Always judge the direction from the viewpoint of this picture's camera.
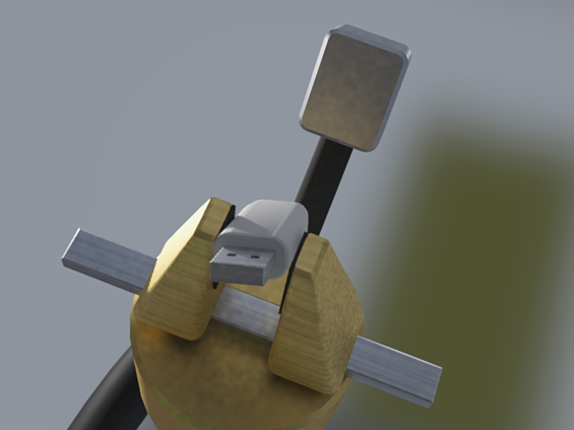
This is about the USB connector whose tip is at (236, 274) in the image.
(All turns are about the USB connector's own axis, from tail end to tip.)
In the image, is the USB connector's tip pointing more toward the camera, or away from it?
Toward
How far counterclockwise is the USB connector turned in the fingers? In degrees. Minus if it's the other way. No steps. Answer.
17
